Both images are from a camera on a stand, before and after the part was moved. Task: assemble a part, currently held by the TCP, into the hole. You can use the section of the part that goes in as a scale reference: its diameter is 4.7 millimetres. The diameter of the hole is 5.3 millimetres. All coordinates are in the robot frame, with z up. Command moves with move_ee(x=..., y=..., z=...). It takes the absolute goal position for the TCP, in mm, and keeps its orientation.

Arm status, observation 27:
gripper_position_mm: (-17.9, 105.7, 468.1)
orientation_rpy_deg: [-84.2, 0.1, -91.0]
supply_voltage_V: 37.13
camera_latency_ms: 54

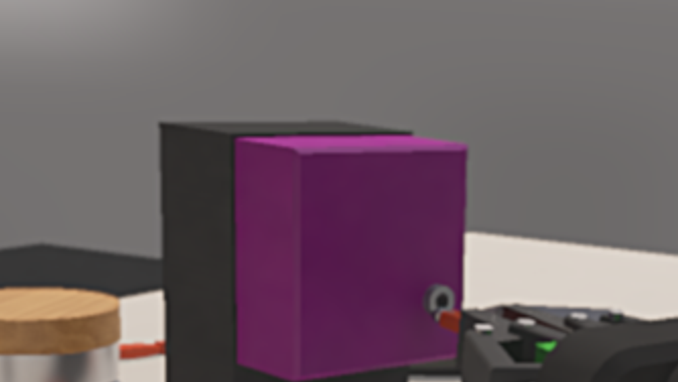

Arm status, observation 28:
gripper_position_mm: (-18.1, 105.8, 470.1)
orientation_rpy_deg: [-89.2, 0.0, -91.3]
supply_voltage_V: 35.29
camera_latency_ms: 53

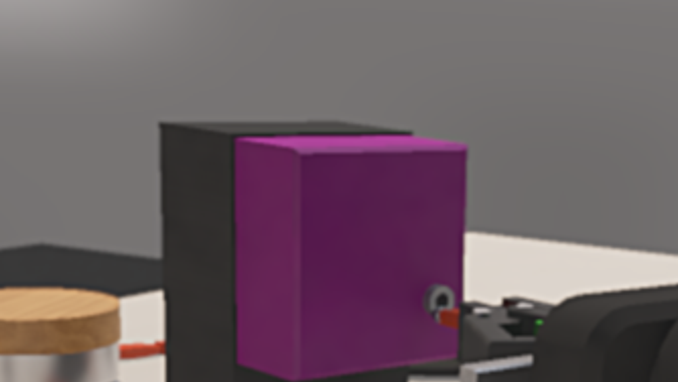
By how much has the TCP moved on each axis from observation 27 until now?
(-0.2, 0.1, 2.0)
